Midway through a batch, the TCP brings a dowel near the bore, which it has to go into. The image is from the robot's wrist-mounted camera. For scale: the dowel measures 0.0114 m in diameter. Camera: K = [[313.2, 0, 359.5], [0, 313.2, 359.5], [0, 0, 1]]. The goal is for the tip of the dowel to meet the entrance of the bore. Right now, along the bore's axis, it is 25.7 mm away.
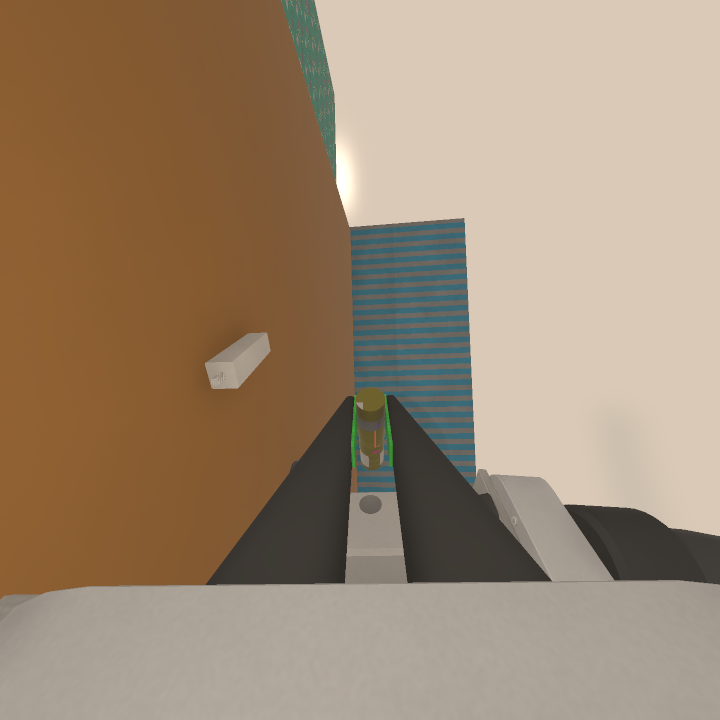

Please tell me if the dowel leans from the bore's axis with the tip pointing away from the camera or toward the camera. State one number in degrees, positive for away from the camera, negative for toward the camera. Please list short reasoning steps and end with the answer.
If it were straight, the dowel would be seen about 47° from end-on
It's seen about 26° from end-on
Its tail end leans 47 - 26 = 21° toward the camera, so its tip points away from the camera
Answer: 21
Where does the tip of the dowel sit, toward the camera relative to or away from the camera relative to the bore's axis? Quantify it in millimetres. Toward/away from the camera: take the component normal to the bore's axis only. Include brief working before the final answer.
Tip at (372, 459), bore at (370, 504)
Gap along the axis ≈ 25.7 mm
Pushed straight in, it lands at (373, 496)
Its miss has a component of 7.4 px away from the camera
Scale that way ≈ 1.59 px/mm
Offset = 7.4 / 1.59 = 4.7 mm
Answer: 4.7 mm away
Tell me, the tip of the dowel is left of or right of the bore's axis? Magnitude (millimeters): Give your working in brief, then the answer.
Tip at (372, 459), bore at (370, 504)
Gap along the axis ≈ 25.7 mm
Pushed straight in, it lands at (373, 496)
Its miss has a component of 3.1 px right
Scale that way ≈ 1.91 px/mm
Offset = 3.1 / 1.91 = 1.6 mm
Answer: 1.6 mm right
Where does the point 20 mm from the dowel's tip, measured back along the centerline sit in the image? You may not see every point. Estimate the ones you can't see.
(371, 438)
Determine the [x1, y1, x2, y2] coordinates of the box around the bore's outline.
[359, 494, 381, 513]
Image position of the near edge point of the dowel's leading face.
(372, 470)
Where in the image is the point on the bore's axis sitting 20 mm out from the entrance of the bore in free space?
(369, 475)
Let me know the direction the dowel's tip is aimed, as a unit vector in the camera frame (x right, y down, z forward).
[0.04, 0.69, 0.72]
